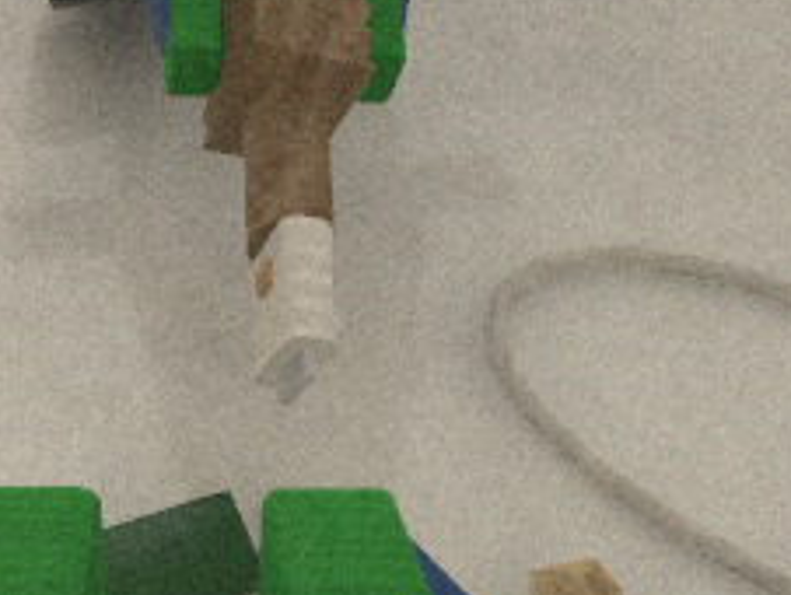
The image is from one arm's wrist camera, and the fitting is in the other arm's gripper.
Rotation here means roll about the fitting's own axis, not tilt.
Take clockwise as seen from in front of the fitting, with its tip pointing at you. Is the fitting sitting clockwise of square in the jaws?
Yes

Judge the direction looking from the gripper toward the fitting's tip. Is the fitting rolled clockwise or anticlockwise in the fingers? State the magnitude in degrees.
11.4° anticlockwise

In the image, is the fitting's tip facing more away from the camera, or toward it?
Toward
